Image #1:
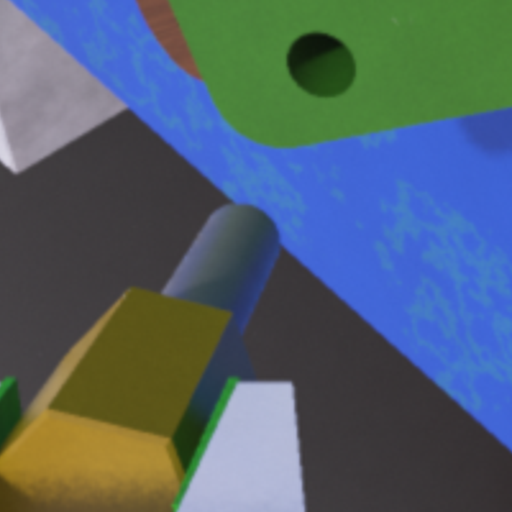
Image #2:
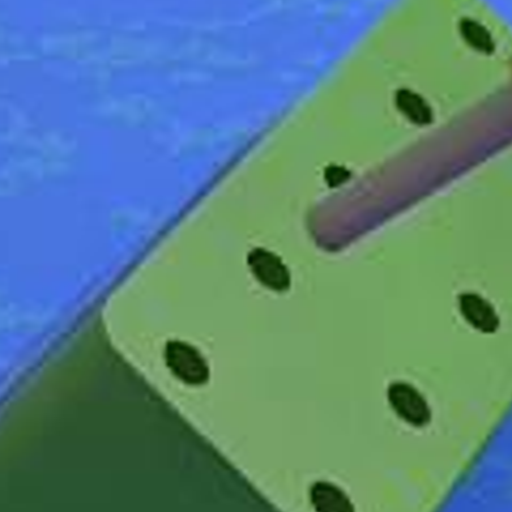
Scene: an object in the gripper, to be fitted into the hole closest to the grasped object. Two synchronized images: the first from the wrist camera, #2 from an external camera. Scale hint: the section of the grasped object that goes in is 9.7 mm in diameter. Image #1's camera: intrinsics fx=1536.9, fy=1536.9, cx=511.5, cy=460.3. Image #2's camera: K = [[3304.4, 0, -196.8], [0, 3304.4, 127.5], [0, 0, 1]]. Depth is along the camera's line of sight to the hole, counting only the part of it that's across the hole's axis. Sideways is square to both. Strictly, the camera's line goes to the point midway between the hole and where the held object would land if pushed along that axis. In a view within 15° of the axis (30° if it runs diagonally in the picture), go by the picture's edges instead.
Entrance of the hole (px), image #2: [186, 363]
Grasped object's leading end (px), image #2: [317, 232]
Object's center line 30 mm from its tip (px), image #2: [456, 145]
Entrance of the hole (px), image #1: [321, 65]

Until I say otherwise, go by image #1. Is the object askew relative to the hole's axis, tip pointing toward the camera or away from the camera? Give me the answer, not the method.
Away
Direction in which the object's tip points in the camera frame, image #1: [0.00, -0.42, 0.91]
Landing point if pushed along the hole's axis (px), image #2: [178, 366]
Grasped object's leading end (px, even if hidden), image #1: [243, 237]
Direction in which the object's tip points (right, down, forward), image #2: [-0.73, 0.52, 0.45]
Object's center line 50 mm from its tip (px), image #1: [161, 388]
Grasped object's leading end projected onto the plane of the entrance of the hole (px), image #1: [323, 80]
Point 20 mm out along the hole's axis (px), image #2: [249, 302]

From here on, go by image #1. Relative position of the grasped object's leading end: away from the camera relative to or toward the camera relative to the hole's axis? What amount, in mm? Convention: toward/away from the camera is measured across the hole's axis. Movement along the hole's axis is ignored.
Away, 2.1 mm

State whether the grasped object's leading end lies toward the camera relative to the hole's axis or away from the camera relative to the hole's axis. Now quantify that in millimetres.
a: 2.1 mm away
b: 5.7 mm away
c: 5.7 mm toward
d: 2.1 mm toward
a

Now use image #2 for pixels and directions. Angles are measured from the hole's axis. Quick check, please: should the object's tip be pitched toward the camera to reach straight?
No

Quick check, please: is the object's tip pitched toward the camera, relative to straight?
Yes
